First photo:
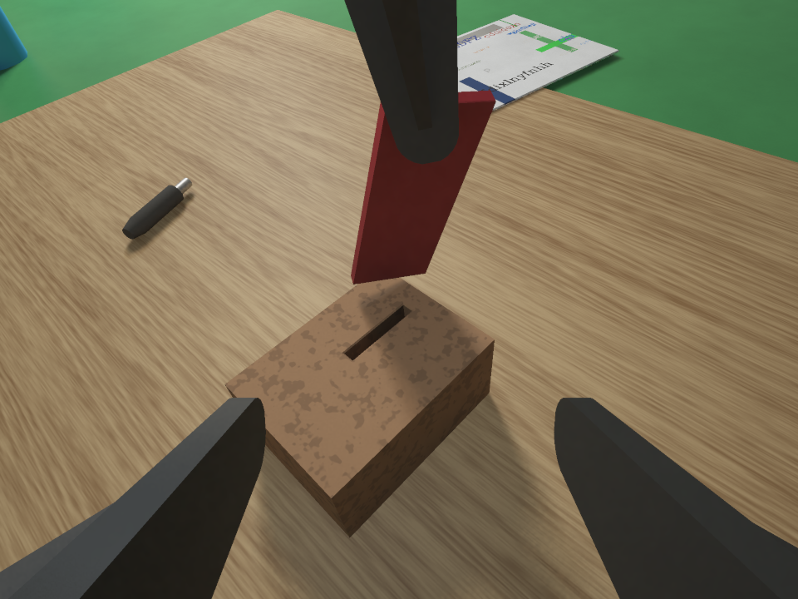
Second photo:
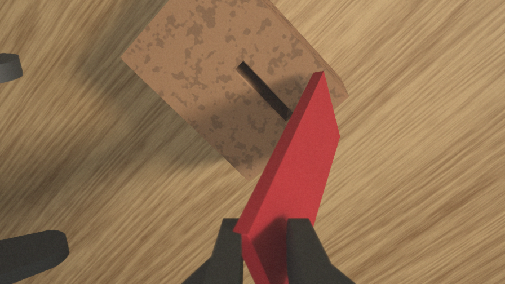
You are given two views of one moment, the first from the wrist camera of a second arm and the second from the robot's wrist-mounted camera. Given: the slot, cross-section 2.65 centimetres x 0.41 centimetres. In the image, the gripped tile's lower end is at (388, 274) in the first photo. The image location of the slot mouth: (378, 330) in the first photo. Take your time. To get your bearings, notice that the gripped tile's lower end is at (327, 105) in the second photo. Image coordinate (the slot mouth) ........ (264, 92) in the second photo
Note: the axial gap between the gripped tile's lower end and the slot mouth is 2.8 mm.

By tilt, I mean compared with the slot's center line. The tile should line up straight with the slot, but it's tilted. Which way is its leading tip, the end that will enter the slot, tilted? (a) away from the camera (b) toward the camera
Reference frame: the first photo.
a
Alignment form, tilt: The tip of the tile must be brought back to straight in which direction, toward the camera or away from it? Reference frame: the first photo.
The tip must be brought back 15° toward the camera.
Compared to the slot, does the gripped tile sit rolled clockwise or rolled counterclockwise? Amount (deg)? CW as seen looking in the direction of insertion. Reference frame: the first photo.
29° clockwise
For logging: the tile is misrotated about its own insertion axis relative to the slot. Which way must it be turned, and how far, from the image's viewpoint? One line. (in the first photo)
counterclockwise 29 degrees
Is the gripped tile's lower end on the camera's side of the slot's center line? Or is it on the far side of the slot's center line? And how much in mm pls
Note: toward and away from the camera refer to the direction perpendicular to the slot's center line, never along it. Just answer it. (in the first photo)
22 mm to the far side
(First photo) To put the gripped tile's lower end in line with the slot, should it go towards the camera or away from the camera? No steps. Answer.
Towards
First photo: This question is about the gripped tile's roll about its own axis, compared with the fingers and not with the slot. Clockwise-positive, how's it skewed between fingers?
-19°
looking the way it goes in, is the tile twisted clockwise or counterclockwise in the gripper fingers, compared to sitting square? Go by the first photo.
counterclockwise
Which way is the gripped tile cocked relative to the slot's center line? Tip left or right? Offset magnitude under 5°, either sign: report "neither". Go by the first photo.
Left
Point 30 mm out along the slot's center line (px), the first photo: (367, 263)
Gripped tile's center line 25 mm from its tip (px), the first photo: (401, 231)
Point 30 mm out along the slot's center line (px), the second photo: (255, 117)
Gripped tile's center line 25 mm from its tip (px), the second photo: (311, 145)
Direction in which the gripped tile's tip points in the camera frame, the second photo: [0.32, -0.55, 0.77]
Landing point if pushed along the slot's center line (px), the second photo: (326, 103)
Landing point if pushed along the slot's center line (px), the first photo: (389, 280)
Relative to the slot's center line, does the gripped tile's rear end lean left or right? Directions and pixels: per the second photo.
Left
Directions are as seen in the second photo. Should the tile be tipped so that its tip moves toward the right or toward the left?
Its tip should move toward the left.
